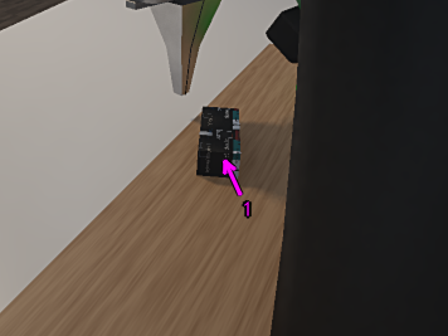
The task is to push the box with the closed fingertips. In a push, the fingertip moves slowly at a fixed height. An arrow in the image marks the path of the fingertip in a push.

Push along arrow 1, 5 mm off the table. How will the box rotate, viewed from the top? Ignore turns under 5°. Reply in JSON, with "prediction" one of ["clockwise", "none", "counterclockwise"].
{"prediction": "none"}
